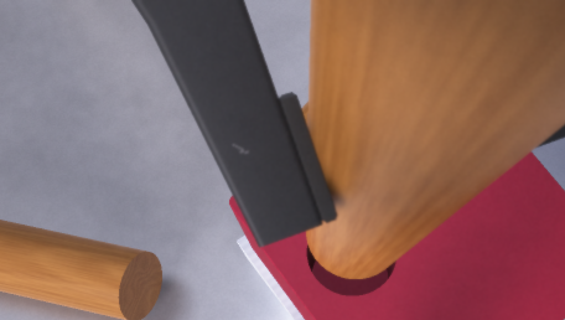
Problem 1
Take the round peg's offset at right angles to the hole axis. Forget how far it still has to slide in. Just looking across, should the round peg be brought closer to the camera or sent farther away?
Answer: closer

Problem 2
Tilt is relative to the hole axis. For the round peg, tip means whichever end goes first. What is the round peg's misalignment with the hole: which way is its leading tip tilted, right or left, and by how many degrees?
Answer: Left, 5 degrees

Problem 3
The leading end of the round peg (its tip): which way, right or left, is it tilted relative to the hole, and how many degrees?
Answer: Left, 5°

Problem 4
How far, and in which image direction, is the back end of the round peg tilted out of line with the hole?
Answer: 5° to the right

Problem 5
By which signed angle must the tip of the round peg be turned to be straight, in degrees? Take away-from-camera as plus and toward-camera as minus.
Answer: -8°

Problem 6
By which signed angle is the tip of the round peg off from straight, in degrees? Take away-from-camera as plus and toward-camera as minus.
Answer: +8°

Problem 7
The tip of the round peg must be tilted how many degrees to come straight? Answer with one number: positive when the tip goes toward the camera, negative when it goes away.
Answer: +8°
